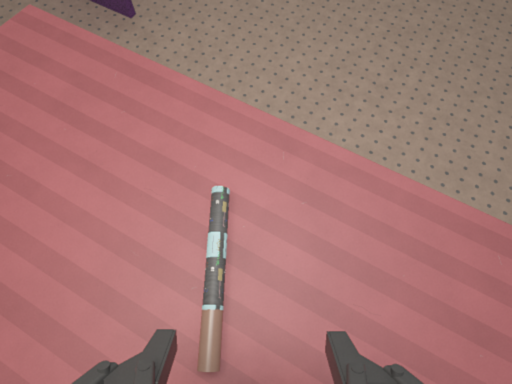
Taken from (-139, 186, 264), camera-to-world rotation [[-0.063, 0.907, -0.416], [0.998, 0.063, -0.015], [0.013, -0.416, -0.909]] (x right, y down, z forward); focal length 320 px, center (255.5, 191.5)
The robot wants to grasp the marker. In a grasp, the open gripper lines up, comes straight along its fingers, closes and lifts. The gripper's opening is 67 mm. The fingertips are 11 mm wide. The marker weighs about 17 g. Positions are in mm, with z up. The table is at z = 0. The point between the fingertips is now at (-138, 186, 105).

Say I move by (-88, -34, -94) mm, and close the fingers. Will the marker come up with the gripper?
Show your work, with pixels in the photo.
Open fingertips: (177, 220) and (258, 221)
Their height above the table: 11 mm
Way in: clear.
The fingers overlap it by 11 mm from their tips.
Width at the pads: 15 mm
Once gripped, the pads press on it head-on.
Weight: about 17 g
Center of mass: (215, 270)
The pads can hold that.
Answer: Yes

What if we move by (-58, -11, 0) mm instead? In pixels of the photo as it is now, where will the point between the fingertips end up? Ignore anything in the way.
(238, 217)

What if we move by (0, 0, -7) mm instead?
(251, 340)

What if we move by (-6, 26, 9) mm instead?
(312, 328)
